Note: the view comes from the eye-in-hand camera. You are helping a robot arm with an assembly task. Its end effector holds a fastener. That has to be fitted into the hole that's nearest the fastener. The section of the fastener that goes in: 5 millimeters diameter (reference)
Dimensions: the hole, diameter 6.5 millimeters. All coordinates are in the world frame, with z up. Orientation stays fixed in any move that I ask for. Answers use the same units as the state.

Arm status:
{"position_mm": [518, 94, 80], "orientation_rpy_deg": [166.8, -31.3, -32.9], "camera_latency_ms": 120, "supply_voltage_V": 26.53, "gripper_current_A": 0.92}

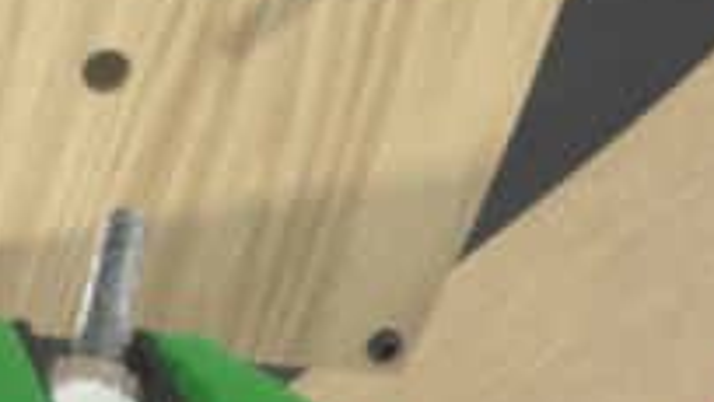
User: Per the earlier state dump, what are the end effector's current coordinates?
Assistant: [518, 94, 80]
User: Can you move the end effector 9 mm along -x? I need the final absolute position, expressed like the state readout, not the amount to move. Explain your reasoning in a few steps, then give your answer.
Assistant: Now at [518, 94, 80]
Move by [-9, 0, 0]
x: 518 - 9 = 509
y: 94 + 0 = 94
z: 80 + 0 = 80
Answer: [509, 94, 80]
